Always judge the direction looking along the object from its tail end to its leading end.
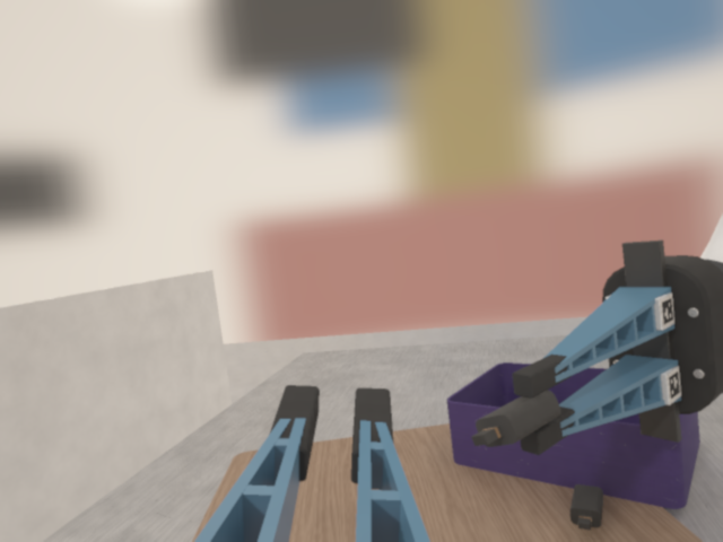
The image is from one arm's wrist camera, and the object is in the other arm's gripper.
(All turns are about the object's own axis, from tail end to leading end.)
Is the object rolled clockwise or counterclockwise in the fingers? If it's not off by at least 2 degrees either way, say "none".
Clockwise
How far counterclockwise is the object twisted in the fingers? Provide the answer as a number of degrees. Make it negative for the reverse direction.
-21
